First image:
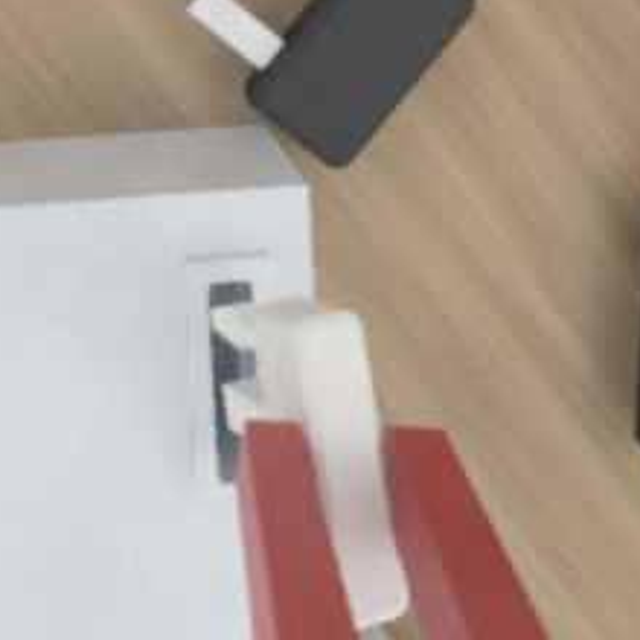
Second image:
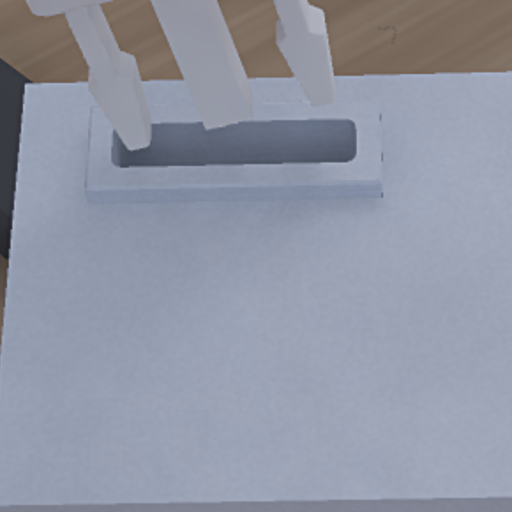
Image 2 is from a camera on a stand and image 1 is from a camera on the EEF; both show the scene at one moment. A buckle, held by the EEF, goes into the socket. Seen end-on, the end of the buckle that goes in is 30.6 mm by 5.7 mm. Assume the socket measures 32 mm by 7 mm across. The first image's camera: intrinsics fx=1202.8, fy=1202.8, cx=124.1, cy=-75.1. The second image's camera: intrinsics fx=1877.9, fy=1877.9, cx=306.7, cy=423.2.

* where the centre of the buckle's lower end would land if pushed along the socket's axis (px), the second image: (233, 141)
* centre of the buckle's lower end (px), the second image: (230, 112)
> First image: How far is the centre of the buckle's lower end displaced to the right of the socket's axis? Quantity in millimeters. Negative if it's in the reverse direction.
0
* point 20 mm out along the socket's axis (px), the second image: (221, 42)
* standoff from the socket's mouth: 6 mm
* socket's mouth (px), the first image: (235, 383)
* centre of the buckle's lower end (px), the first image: (243, 401)
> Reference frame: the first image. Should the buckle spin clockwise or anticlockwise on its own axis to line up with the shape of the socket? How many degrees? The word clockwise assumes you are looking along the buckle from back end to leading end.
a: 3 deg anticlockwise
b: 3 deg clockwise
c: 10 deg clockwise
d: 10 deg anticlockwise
b
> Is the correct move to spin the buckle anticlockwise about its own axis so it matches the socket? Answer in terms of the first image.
no
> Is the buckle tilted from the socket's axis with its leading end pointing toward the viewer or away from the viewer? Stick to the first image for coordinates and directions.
away
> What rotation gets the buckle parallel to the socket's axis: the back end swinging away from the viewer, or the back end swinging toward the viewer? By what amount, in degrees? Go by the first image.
11 deg away
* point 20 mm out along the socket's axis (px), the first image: (256, 449)
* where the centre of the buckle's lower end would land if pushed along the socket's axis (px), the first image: (237, 383)
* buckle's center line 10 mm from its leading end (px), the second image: (205, 52)
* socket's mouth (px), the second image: (233, 142)
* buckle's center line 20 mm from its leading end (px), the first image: (292, 431)
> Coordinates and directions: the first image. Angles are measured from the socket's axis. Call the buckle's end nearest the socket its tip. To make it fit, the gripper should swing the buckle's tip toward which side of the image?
Right
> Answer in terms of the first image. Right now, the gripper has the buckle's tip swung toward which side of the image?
Left
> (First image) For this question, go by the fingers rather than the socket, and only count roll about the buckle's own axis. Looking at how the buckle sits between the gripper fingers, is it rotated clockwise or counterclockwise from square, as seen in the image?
Counterclockwise
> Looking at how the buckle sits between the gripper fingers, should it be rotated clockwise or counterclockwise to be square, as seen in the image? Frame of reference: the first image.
Clockwise
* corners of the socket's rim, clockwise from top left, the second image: (113, 124), (356, 118), (356, 162), (110, 167)
